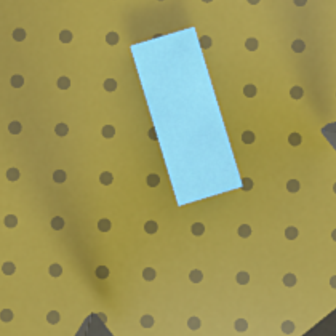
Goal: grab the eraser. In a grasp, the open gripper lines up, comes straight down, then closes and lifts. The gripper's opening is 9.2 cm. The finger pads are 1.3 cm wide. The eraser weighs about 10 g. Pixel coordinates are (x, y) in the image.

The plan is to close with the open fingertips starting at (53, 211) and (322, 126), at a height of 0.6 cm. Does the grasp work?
Yes.
